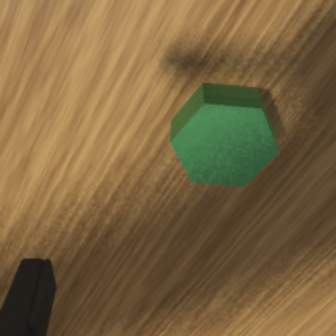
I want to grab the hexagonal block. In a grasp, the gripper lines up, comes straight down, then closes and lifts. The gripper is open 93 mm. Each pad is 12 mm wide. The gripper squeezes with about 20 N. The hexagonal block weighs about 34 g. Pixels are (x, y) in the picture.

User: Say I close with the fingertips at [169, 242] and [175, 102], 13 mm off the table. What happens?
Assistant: A finger catches its edge, and pushes it aside.
